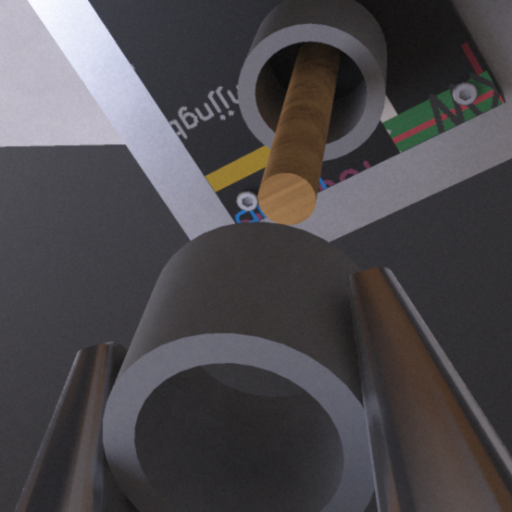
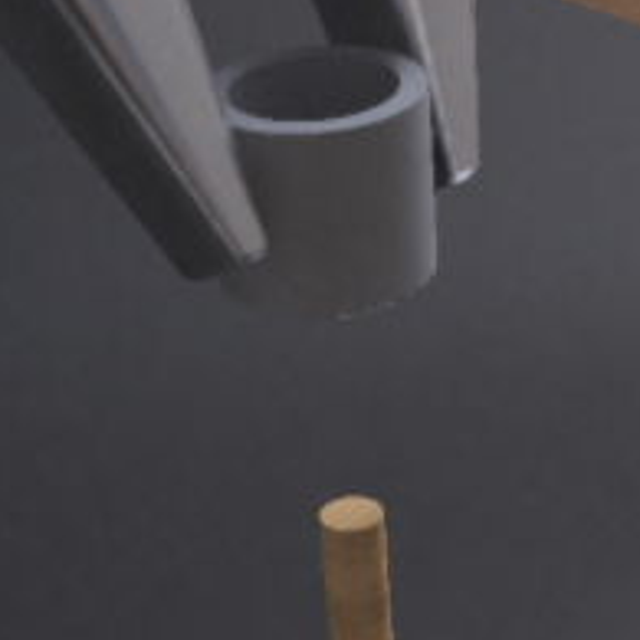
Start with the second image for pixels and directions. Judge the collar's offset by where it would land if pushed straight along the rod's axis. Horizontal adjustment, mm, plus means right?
0.6 mm
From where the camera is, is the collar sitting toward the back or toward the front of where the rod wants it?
front
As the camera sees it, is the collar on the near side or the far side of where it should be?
the near side
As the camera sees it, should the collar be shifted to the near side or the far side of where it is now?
the far side
